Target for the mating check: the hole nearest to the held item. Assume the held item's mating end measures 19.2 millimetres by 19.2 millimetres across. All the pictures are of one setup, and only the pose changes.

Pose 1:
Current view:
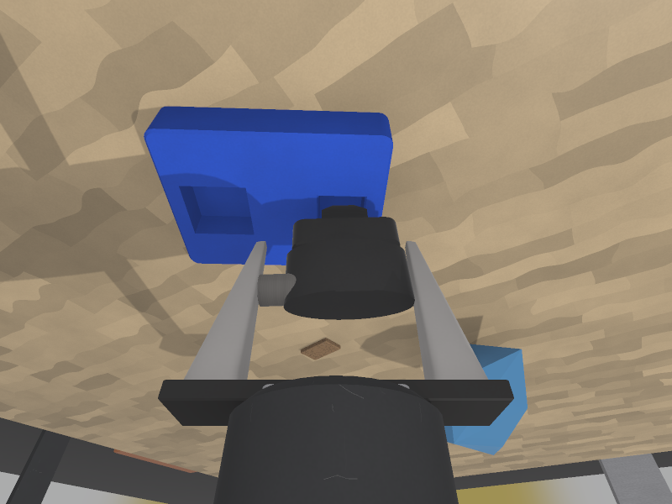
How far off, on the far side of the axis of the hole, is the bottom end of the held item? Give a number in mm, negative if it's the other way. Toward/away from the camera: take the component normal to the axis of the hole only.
-1.9
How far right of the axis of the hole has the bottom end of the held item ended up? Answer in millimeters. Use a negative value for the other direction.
1.0
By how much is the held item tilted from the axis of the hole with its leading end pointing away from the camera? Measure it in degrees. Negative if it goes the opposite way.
-2
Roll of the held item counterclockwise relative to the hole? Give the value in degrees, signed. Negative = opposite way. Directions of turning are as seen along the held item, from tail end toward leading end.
2
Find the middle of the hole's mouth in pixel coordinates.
[340, 214]
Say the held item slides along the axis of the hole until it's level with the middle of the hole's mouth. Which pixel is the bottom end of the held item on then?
[342, 211]
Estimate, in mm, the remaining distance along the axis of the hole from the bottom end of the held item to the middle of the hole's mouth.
1.0 mm

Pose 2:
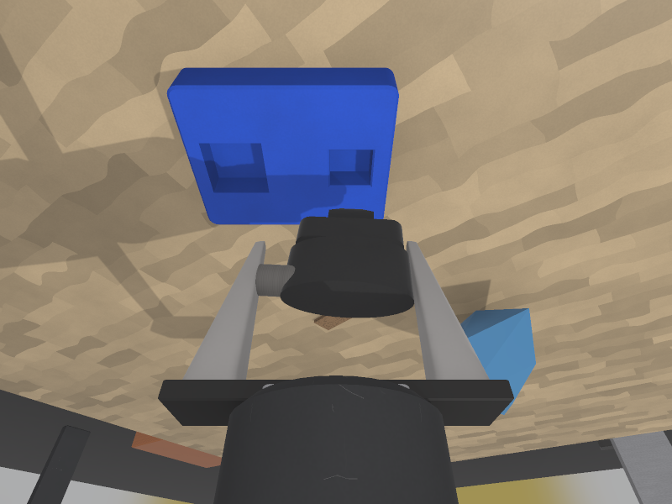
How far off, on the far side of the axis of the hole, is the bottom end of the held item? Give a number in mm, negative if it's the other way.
8.9
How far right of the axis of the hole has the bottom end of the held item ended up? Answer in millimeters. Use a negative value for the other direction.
-0.8
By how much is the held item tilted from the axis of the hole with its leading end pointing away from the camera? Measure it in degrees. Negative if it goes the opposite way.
5
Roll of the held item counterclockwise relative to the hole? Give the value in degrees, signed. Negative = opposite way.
0
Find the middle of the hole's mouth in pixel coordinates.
[350, 169]
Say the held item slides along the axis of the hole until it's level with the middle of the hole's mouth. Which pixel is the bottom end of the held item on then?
[349, 184]
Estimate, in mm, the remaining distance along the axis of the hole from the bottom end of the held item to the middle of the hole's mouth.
24.9 mm

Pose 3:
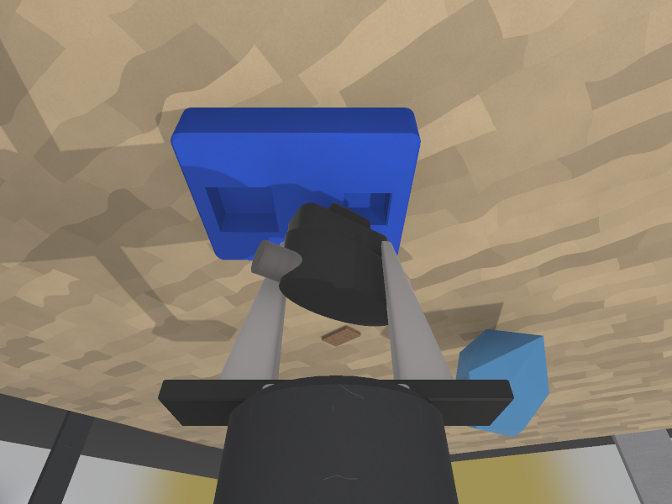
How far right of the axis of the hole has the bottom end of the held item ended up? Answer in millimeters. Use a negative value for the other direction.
-12.1
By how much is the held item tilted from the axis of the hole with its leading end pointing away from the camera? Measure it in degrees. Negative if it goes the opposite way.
3
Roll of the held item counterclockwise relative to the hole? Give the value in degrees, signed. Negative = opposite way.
-32
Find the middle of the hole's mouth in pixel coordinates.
[365, 211]
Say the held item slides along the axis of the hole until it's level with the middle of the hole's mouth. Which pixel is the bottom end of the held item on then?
[339, 211]
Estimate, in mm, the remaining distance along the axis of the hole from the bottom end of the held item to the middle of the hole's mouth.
2.0 mm

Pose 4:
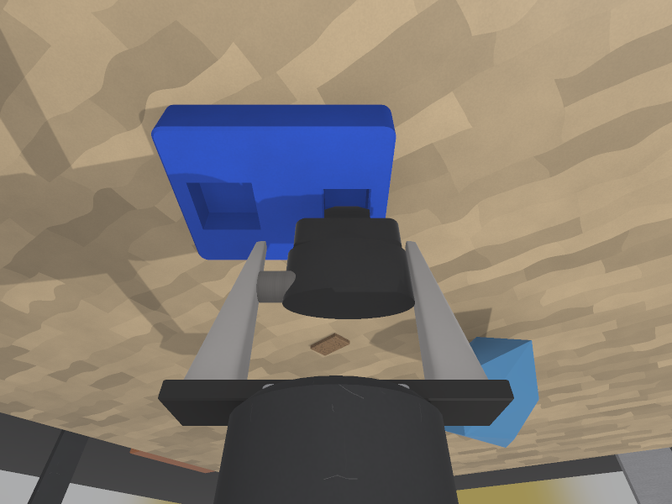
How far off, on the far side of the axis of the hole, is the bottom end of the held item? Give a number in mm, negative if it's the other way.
0.0
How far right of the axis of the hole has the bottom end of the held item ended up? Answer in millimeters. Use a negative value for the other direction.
0.0
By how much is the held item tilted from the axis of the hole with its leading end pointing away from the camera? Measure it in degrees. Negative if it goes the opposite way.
0
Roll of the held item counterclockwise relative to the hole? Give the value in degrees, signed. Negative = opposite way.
0
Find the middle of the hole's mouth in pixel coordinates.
[346, 207]
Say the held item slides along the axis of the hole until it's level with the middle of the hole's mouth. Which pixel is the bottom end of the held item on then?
[346, 207]
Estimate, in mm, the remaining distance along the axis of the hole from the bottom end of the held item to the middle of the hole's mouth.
4.6 mm

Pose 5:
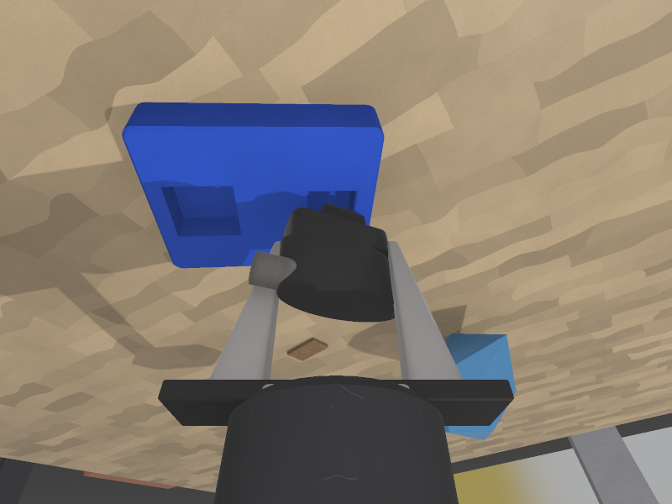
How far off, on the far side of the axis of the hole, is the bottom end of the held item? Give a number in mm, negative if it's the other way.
2.4
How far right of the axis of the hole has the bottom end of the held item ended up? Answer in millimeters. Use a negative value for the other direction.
1.3
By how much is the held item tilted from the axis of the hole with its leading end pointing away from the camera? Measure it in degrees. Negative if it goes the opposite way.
1
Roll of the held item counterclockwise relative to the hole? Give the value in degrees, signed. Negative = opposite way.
-20
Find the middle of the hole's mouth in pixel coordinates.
[331, 210]
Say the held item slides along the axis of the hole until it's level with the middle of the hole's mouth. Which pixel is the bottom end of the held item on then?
[334, 213]
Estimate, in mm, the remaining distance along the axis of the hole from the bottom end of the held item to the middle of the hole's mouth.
0.4 mm

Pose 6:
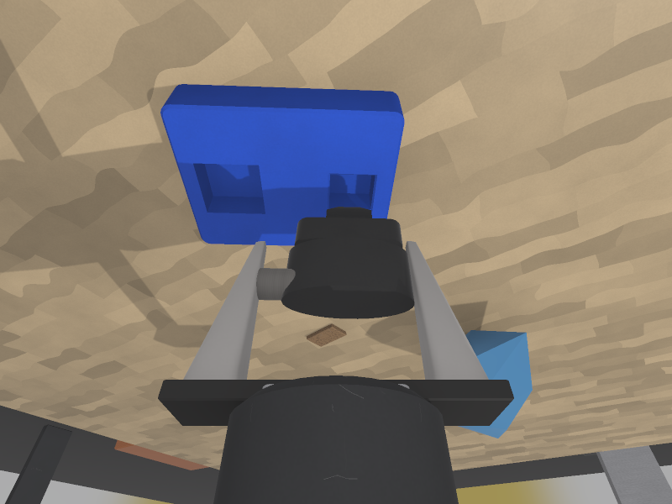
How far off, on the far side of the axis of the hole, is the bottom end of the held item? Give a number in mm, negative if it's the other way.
3.9
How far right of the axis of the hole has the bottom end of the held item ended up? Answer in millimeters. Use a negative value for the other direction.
-1.6
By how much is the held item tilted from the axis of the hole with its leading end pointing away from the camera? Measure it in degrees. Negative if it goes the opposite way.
1
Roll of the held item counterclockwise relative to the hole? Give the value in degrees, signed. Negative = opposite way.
2
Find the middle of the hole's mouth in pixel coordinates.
[351, 193]
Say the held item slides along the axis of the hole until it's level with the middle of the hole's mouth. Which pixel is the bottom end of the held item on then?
[348, 200]
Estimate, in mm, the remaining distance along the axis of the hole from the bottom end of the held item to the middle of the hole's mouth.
10.8 mm
